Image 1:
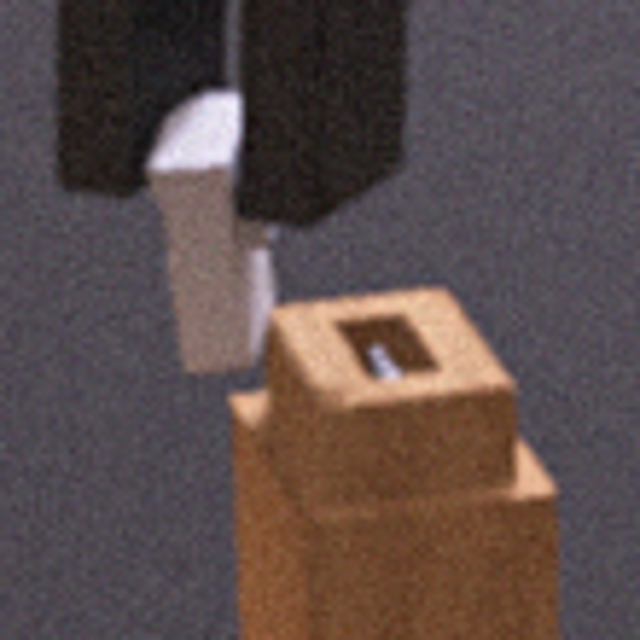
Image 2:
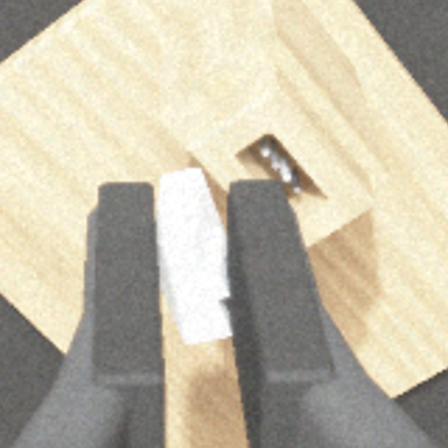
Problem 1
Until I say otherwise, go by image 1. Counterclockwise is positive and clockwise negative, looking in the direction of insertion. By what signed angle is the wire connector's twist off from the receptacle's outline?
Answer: -19°

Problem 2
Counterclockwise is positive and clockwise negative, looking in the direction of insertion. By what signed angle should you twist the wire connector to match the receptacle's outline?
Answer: +19°

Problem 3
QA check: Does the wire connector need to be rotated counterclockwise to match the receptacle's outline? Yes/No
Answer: Yes

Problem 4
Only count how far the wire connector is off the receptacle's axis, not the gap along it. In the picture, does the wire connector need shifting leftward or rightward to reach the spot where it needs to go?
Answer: It needs shifting rightward.

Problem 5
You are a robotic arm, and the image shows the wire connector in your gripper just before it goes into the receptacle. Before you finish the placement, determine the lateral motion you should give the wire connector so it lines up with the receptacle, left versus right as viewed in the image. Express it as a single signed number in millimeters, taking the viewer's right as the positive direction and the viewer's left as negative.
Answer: +10 mm

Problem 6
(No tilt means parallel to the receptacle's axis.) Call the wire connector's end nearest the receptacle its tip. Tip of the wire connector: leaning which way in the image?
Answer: Right

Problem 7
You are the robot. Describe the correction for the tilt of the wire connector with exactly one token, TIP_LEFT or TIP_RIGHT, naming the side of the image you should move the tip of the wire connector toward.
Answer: TIP_LEFT

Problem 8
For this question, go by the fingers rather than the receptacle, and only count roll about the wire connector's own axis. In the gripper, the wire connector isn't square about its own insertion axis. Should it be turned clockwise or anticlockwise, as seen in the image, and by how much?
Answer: clockwise, 19°
